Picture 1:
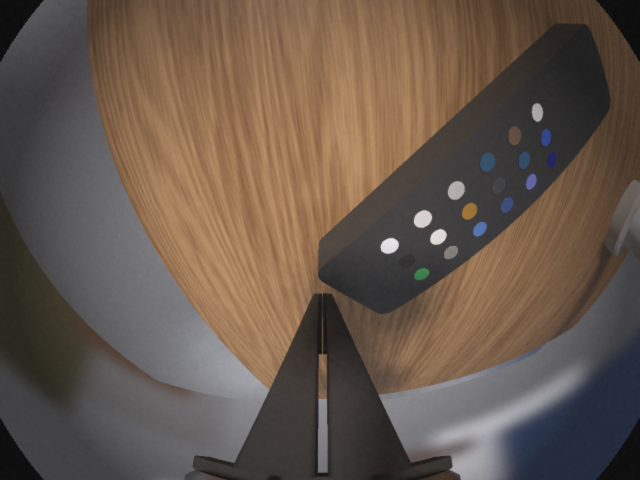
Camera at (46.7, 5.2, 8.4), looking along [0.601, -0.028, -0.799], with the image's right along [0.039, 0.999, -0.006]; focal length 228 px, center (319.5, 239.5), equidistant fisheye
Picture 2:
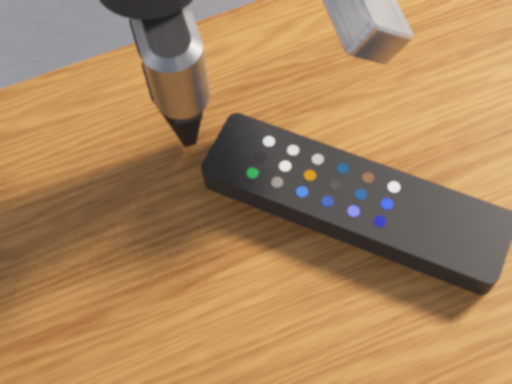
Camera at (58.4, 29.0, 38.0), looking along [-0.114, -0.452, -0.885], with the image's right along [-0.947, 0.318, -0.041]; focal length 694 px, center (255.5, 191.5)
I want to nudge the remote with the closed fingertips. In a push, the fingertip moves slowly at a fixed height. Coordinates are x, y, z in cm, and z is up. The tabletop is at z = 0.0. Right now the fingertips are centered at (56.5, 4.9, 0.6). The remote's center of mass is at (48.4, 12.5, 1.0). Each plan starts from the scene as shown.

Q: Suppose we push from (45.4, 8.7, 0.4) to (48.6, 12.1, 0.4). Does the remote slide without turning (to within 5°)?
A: No

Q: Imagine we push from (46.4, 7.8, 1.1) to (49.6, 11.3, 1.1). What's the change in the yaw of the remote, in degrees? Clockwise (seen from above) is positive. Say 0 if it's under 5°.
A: -18

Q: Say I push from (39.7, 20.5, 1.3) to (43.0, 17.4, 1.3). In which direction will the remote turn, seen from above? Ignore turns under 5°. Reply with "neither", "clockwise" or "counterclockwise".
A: neither

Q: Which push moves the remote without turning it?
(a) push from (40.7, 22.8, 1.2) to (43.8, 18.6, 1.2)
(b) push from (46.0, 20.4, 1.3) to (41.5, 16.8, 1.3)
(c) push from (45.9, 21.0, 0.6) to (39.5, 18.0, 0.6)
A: (a)

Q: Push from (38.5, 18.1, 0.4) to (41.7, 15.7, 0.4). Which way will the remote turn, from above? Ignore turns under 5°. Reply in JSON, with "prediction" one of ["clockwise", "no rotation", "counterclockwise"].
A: {"prediction": "no rotation"}

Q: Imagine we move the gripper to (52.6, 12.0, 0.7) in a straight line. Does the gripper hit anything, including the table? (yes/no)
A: yes
